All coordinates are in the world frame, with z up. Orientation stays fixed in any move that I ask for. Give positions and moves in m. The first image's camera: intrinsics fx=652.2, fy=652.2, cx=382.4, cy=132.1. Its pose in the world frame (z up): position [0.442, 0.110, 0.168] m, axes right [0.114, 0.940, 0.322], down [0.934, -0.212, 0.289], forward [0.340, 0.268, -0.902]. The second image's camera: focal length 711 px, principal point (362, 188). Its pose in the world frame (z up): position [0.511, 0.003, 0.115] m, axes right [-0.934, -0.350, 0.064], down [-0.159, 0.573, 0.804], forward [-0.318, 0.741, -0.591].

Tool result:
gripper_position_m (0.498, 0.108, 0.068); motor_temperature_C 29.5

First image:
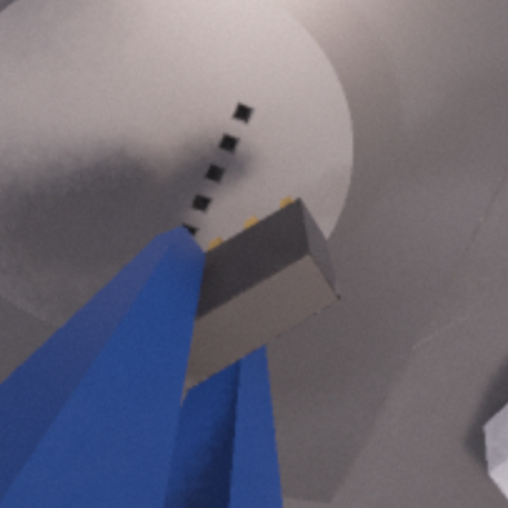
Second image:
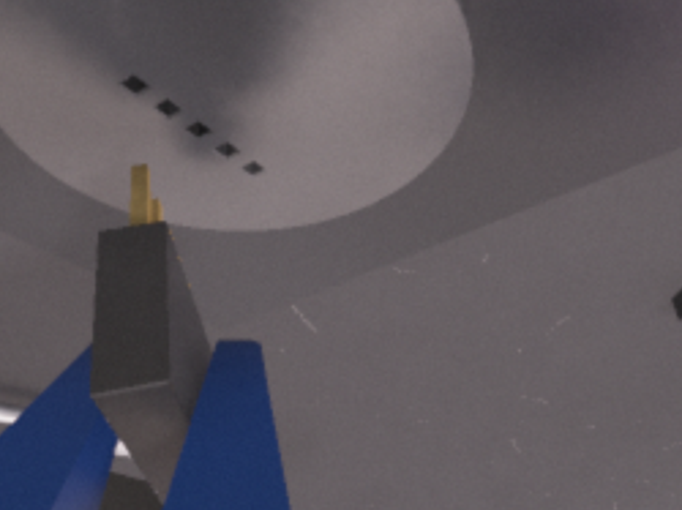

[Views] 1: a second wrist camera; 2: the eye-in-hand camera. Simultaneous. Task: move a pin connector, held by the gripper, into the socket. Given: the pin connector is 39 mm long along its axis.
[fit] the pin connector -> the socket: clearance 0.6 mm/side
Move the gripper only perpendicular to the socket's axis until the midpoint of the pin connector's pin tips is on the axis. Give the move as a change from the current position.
(-0.004, 0.003, 0.000)
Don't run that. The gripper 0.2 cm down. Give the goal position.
(0.498, 0.108, 0.066)
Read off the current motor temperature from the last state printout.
29.5 C
